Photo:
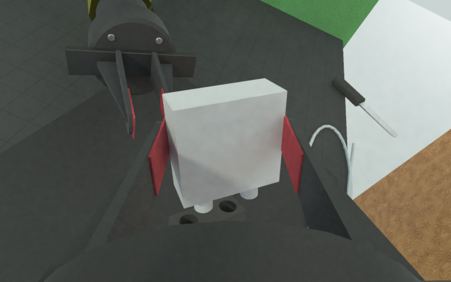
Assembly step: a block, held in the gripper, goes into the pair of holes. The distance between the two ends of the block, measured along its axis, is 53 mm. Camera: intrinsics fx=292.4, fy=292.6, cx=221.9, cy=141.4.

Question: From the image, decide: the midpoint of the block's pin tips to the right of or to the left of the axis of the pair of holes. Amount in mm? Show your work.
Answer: Tip at (226, 200), pair of holes at (209, 213)
Gap along the axis ≈ 13.0 mm
Pushed straight in, it lands at (224, 221)
Its miss has a component of 15.8 px to the right
Scale that way ≈ 2.03 px/mm
Offset = 15.8 / 2.03 = 7.8 mm
=> Right, 7.8 mm
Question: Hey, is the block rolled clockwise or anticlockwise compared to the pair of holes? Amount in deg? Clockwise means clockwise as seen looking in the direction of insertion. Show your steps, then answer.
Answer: Across its tip, its midline runs from (195, 210) to (256, 192)
Matched to the pair of holes, that would run from (197, 214) to (252, 188)
So it's rolled about 12° clockwise
=> Clockwise, 12°
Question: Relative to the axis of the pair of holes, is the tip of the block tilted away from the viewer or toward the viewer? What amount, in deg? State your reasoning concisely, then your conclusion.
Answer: Tip at (226, 200)
50 mm back along its center line: (224, 99)
If it were straight, that would be at (240, 99)
The difference has a component of 1.3 px toward the viewer
At about 0.9 px/mm, that's 1.3 / 0.9 = 1.4 mm
Its rear end leans asin(1.4 / 50) = 2° that way, so its tip points away from the viewer
=> Away, 2°
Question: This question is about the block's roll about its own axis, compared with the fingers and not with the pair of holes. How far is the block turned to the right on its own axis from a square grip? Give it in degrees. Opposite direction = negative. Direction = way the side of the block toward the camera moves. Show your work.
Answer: Across its tip, its midline runs from (195, 210) to (256, 192)
Square in the fingers, that would run from (193, 201) to (260, 200)
So it's rolled about 22° to the right
=> +22
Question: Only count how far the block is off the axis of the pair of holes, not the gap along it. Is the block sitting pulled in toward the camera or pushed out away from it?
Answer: Pulled in toward the camera, 4.6 mm.
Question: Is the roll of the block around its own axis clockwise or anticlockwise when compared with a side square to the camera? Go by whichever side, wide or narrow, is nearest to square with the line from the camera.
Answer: Anticlockwise
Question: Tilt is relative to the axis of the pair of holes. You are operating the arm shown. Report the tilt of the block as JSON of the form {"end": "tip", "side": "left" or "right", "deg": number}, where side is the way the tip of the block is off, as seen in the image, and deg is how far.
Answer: {"end": "tip", "side": "right", "deg": 7}
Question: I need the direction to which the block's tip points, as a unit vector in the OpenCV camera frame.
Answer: [0.02, 0.87, 0.49]
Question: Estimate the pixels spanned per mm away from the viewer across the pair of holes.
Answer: 1.4
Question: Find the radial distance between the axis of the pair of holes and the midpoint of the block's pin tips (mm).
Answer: 9.0 mm
